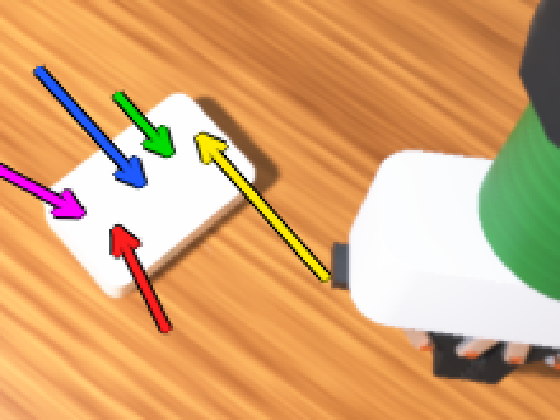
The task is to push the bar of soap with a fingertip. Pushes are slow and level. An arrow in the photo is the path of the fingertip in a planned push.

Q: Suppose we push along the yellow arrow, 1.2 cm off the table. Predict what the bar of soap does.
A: It slides, and turns counterclockwise by about 40° (seen from above).
